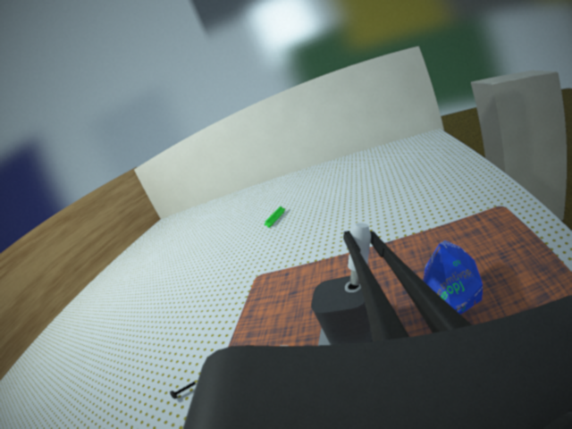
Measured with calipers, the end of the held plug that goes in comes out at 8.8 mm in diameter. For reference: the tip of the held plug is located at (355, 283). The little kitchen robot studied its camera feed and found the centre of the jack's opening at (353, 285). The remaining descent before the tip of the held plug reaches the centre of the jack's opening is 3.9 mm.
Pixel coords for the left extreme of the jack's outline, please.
(347, 288)

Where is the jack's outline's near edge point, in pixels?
(354, 289)

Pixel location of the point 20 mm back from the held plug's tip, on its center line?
(358, 259)

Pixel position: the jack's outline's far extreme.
(352, 282)

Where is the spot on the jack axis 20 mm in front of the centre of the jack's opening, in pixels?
(346, 266)

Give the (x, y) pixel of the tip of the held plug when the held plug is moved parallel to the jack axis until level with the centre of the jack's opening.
(356, 286)

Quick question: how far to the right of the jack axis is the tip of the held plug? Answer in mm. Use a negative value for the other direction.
2.0

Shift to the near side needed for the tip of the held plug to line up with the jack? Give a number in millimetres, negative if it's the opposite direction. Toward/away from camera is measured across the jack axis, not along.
-2.3

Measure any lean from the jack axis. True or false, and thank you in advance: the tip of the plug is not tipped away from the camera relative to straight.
True

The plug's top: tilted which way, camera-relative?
Away from the camera.

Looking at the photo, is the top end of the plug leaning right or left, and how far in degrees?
Right, 22°

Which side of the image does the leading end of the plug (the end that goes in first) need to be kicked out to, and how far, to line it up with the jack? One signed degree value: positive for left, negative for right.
-22°
